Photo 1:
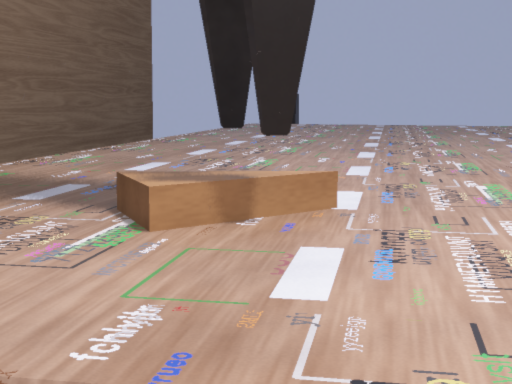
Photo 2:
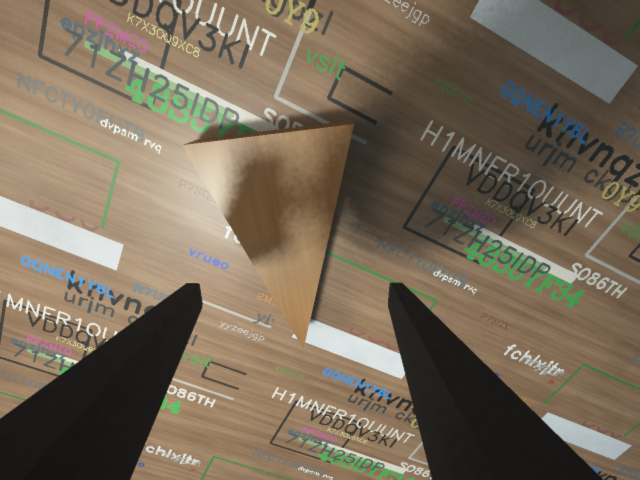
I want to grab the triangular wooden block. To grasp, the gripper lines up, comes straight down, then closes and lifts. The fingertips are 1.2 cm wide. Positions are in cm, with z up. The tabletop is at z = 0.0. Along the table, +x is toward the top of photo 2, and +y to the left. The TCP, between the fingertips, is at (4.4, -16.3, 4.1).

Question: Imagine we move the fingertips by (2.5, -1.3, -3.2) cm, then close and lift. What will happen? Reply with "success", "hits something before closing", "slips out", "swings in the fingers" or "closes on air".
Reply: hits something before closing
